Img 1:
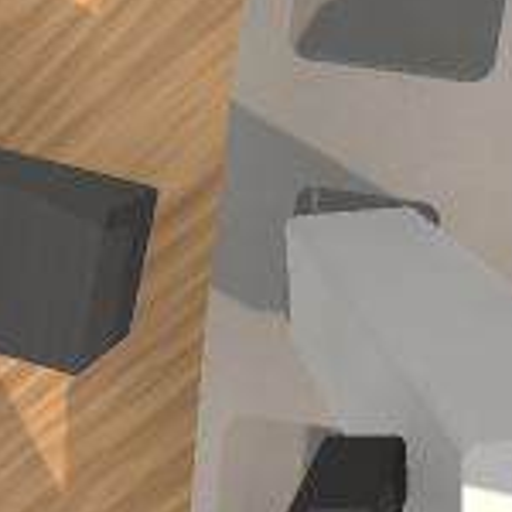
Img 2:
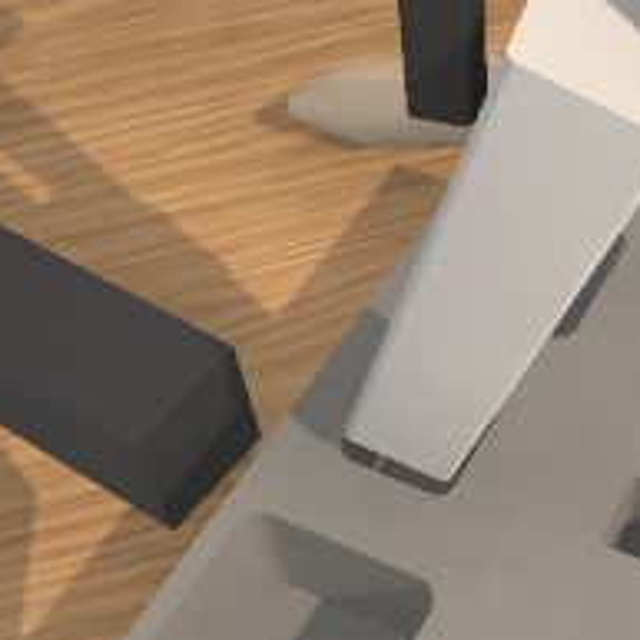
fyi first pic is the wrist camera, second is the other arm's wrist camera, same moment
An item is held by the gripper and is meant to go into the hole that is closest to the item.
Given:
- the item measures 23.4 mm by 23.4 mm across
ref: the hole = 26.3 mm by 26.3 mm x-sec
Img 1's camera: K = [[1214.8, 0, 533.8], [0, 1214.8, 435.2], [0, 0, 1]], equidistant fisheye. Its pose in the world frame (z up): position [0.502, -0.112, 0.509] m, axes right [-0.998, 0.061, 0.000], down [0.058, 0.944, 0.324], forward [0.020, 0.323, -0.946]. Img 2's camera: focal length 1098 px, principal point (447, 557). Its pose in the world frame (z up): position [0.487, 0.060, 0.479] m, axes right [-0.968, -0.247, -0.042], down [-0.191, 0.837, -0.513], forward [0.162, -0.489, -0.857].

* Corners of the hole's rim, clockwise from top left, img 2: (394, 366), (502, 406), (445, 499), (333, 454)
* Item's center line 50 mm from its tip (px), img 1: (431, 369)
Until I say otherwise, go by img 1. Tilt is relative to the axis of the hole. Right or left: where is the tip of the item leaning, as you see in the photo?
left
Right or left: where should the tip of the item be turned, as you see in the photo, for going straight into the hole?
right
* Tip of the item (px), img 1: (353, 276)
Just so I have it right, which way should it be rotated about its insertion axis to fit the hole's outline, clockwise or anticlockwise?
Clockwise
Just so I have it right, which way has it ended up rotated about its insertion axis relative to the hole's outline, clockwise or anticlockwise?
Anticlockwise
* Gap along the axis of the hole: 6.3 mm
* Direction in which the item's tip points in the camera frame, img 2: [-0.27, 0.33, 0.90]
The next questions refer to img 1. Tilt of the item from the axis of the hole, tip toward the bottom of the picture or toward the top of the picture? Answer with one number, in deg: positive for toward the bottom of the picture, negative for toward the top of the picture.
-4.4
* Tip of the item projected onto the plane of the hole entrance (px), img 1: (358, 269)
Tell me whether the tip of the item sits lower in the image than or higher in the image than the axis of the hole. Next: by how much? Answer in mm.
Lower, 0.6 mm
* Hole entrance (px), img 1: (359, 265)
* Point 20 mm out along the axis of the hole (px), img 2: (412, 367)
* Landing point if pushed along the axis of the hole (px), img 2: (417, 432)
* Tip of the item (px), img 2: (415, 413)
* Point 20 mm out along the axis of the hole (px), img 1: (342, 288)
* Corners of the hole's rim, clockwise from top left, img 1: (297, 184), (442, 205), (421, 346), (280, 324)
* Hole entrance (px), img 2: (418, 430)
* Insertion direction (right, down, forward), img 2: [0.04, 0.51, 0.86]
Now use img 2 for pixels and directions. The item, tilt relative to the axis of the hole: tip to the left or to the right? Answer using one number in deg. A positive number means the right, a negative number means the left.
-16.8
